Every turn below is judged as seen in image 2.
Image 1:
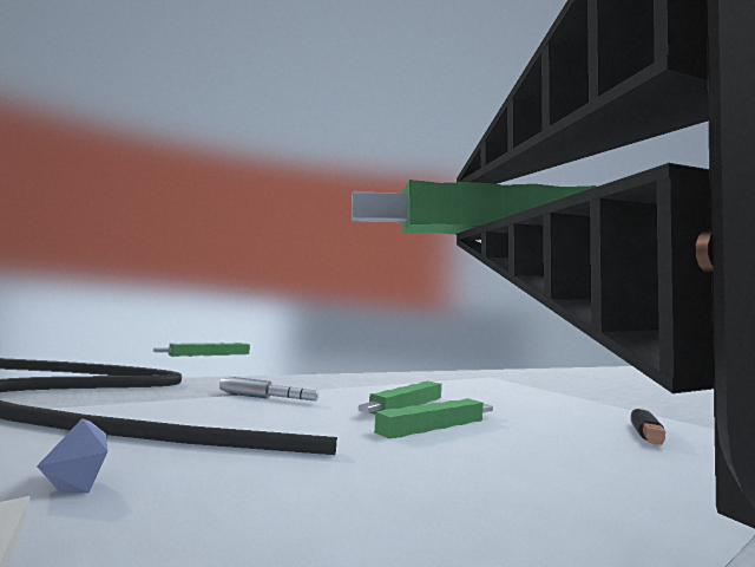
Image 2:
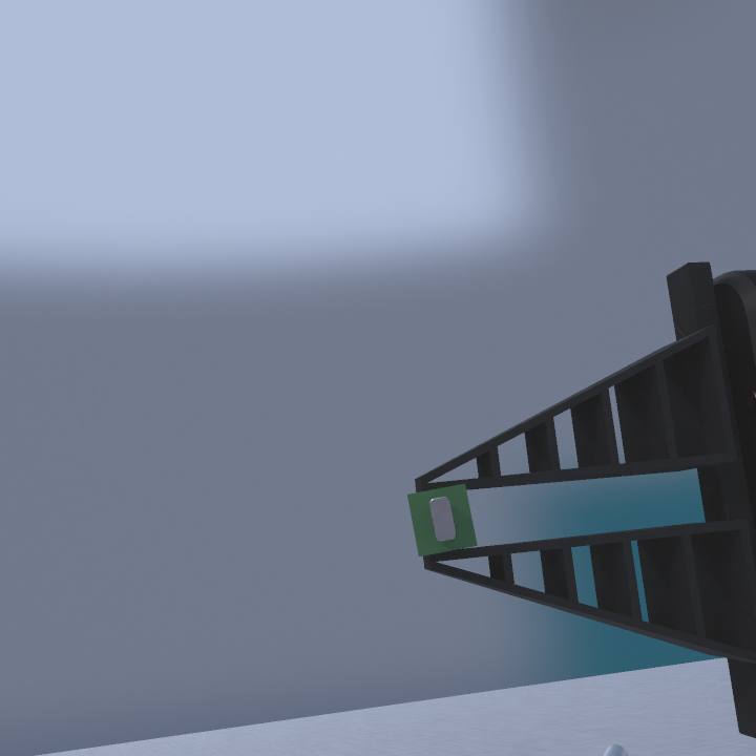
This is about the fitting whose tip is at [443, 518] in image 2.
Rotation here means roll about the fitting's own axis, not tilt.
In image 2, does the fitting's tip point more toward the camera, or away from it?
Toward
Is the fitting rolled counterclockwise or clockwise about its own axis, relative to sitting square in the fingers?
Counterclockwise
